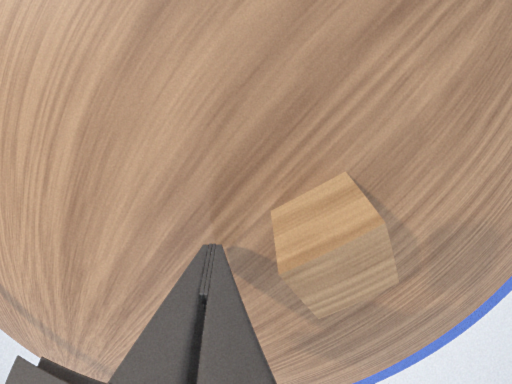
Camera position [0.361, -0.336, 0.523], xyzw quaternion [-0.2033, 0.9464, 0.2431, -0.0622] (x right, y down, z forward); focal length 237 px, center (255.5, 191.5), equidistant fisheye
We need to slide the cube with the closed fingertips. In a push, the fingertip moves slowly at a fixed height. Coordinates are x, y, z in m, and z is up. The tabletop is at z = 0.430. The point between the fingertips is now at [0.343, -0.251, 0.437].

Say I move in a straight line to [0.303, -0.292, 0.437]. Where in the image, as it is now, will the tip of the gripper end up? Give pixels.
[325, 222]

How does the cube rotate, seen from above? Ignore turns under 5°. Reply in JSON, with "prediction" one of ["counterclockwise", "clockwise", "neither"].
{"prediction": "clockwise"}

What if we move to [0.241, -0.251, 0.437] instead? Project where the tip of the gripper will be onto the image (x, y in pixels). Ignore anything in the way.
[362, 294]
